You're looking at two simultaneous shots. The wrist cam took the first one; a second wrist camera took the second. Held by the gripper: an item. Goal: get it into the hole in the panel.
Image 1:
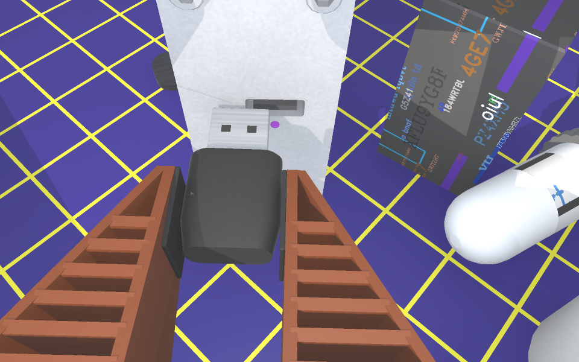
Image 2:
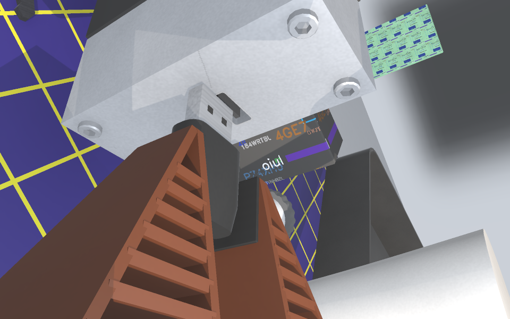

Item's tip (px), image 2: [211, 100]
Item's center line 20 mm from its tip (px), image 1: [233, 194]
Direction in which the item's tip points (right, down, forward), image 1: [0.02, -0.84, 0.54]
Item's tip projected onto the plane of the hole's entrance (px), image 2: [212, 94]
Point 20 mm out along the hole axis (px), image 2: [227, 177]

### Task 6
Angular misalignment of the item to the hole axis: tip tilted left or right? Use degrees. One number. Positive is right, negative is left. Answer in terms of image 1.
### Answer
1
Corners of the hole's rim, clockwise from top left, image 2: [206, 99], [223, 91], [252, 118], [236, 125]
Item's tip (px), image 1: [241, 114]

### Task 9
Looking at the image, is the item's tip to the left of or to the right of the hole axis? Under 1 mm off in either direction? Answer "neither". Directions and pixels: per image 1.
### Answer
Left

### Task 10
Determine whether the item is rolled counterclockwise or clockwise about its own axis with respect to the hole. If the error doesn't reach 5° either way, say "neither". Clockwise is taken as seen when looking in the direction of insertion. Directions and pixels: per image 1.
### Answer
neither
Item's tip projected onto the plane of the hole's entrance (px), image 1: [242, 107]
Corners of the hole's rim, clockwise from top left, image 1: [244, 98], [305, 99], [303, 116], [246, 115]
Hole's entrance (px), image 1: [275, 107]
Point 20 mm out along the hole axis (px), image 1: [273, 185]
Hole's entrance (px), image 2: [230, 109]
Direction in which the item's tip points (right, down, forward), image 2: [0.02, -0.84, 0.54]
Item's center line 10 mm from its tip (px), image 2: [208, 133]
